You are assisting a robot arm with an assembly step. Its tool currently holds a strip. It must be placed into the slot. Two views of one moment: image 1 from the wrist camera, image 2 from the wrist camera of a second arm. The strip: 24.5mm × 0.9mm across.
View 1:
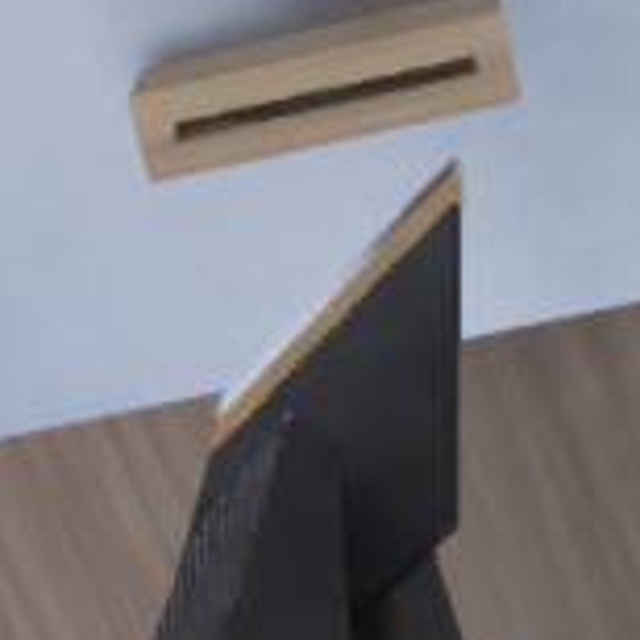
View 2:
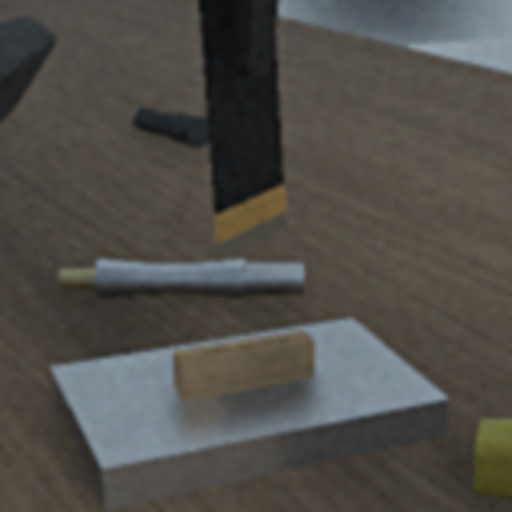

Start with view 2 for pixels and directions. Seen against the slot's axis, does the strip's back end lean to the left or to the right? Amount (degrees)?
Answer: left, 3°

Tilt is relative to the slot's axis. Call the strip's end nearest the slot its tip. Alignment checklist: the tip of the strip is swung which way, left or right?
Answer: right

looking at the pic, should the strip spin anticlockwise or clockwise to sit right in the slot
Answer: clockwise

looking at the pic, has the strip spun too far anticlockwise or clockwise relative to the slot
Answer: anticlockwise

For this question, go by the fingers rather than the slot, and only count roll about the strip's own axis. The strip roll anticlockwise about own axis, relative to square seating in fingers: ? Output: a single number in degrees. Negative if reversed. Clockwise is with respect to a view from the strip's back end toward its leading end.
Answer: -6

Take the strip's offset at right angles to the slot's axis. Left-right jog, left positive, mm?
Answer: 2 mm

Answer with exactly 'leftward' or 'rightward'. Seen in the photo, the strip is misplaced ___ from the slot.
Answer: rightward

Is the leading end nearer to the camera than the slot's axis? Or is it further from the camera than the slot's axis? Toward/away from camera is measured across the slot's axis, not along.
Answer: nearer
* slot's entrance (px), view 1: [323, 99]
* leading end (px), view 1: [340, 282]
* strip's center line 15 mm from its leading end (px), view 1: [327, 363]
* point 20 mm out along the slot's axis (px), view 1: [318, 169]
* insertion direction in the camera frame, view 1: [0.02, -0.34, 0.94]
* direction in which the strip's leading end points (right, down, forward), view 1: [0.06, -0.34, 0.94]
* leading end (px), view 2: [253, 243]
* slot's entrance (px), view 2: [244, 345]
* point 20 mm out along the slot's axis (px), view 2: [243, 261]
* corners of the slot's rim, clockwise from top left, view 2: [189, 353], [296, 336], [298, 338], [191, 356]
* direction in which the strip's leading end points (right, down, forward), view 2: [0.02, 0.96, 0.29]
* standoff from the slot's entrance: 26 mm
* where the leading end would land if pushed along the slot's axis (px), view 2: [255, 356]
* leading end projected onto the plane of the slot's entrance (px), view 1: [343, 176]

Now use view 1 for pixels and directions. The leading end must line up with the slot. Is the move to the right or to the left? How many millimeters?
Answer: left, 2 mm

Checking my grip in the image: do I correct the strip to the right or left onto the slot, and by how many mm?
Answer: Left, 2 mm
